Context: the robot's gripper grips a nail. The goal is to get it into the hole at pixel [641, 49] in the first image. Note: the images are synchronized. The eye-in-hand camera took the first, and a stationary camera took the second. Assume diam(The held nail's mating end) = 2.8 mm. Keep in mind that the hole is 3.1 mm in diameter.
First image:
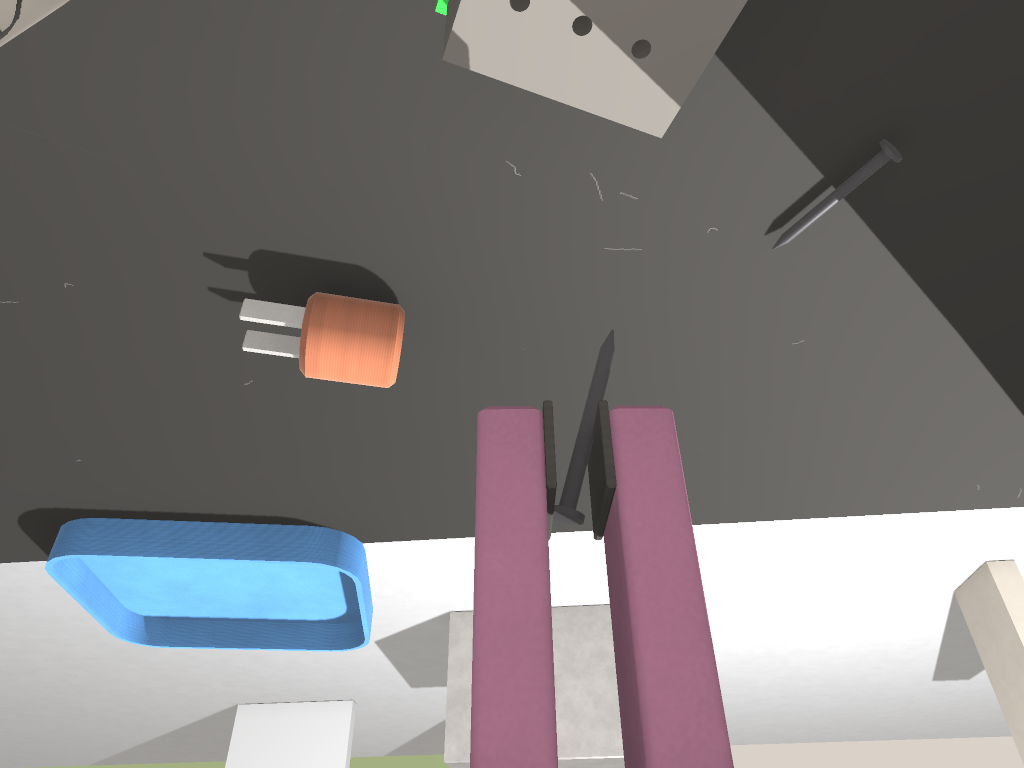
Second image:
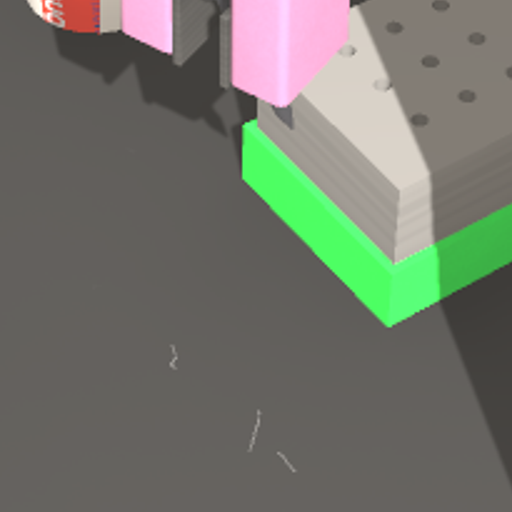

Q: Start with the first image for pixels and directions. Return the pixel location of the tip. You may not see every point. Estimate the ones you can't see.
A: (612, 329)
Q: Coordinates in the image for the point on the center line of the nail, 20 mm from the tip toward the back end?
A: (586, 434)
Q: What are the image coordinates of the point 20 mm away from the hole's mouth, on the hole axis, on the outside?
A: (658, 122)
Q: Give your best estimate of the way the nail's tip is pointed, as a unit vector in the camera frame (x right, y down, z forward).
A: [0.27, -0.88, 0.39]
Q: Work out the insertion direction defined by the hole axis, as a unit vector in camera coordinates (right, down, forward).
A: [-0.01, -0.79, 0.61]
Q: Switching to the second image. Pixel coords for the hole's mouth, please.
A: (419, 120)
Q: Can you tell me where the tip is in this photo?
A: (292, 128)
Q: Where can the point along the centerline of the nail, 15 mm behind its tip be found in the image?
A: (260, 65)
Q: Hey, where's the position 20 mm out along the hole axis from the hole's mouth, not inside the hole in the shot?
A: (426, 33)
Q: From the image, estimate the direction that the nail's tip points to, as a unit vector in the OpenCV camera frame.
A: [0.34, 0.65, 0.68]
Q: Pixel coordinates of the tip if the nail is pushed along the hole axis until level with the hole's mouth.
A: (287, 243)
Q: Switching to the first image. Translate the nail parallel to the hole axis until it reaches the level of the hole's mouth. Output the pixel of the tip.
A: (599, 230)
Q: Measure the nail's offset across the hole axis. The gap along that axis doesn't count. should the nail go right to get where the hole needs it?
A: yes
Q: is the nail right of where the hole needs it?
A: no
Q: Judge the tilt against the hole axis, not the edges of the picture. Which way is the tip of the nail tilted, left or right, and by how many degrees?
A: Right, 19 degrees
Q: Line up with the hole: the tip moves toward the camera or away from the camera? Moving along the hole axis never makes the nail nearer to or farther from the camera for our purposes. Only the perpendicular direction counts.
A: Toward
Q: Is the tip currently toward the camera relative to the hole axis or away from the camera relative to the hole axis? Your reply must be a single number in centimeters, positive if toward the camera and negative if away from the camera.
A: -3.4
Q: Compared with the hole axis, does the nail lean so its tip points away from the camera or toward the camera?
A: Toward
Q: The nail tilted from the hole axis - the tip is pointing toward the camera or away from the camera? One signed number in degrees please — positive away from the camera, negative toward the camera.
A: -9
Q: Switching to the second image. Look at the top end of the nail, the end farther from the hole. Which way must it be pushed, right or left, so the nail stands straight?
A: Right
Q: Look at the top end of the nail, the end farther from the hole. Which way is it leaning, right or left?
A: Left
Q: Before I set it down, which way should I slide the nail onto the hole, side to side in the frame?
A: Right
